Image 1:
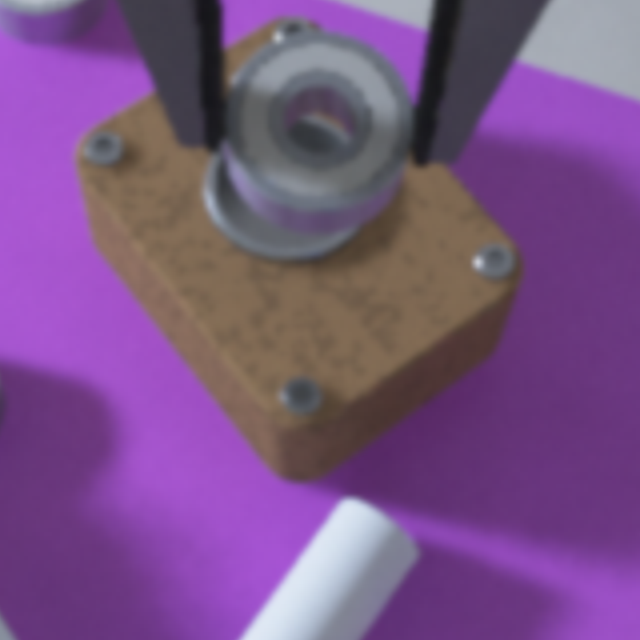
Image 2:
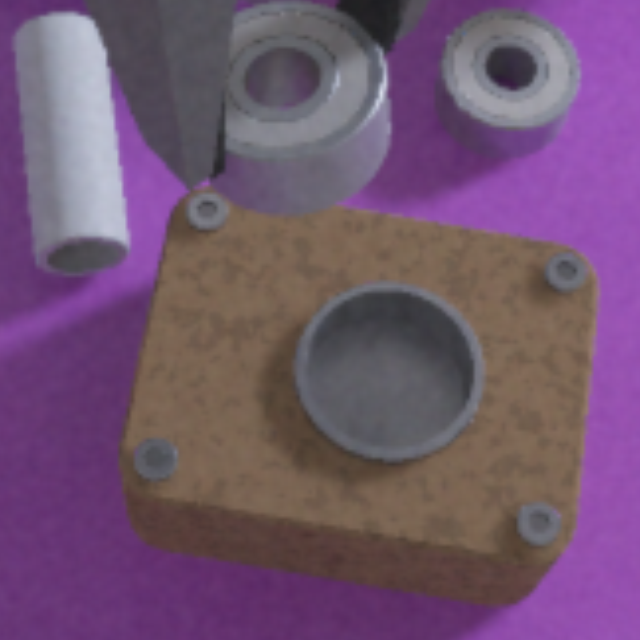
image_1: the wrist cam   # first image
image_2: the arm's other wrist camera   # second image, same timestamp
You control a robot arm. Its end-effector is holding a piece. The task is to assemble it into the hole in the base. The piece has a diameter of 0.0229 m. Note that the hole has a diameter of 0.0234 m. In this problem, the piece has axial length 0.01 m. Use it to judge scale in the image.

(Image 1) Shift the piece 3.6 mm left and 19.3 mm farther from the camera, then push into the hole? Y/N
No. Swing the piece's top 12 degrees farther from the camera, pivoting on its bottom. Then make that move, and push it straight in.
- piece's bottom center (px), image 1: (317, 147)
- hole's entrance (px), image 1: (289, 182)
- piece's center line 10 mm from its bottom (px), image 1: (319, 120)
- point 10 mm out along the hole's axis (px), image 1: (290, 150)
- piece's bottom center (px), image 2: (291, 134)
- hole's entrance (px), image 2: (390, 367)
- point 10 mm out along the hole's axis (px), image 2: (397, 340)
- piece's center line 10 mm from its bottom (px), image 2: (282, 79)
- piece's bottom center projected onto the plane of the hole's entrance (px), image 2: (278, 284)
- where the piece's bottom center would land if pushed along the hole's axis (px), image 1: (308, 295)
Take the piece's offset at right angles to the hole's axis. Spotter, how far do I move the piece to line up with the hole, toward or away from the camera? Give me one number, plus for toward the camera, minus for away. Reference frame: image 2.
+9.2 mm
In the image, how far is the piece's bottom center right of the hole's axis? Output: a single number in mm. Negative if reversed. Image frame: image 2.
-17.3
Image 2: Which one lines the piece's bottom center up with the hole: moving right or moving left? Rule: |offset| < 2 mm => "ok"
right
